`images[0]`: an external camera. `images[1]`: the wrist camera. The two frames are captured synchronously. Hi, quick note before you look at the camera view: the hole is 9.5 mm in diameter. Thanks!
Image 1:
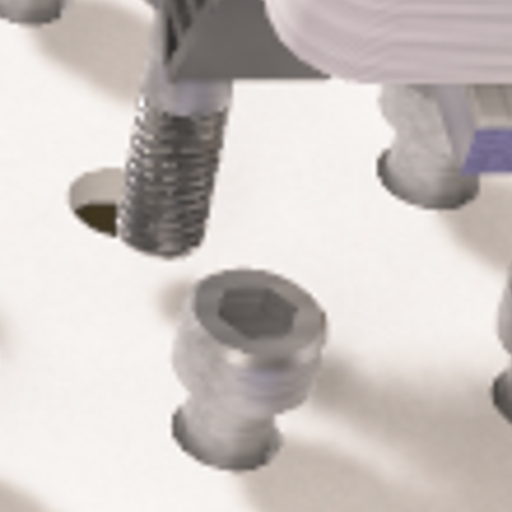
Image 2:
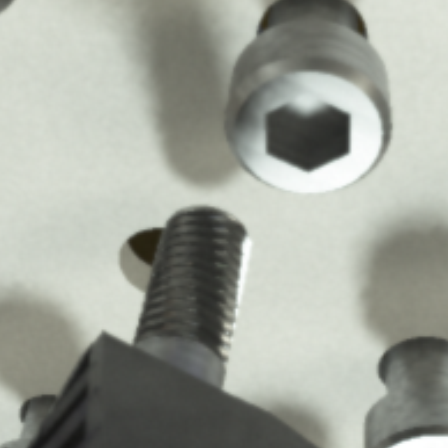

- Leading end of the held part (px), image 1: [159, 235]
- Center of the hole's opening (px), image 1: [119, 203]
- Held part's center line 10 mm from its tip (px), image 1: [176, 141]
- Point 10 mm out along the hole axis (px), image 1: [139, 118]
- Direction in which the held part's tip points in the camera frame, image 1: [-0.06, 0.79, 0.61]
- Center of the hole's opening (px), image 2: [166, 264]
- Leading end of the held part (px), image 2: [207, 234]
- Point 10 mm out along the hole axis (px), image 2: [151, 335]
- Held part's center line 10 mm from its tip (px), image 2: [188, 317]
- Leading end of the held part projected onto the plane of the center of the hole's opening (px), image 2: [212, 201]
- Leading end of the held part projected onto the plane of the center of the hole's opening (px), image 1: [149, 276]
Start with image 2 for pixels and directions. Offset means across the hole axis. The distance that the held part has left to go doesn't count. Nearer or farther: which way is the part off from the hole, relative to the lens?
Nearer
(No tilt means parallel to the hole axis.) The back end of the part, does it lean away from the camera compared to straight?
Yes
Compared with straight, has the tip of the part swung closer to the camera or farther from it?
closer
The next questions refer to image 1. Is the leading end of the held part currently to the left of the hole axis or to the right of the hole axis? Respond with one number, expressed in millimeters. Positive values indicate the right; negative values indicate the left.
4.0
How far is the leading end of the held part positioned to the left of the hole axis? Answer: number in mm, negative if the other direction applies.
-4.0
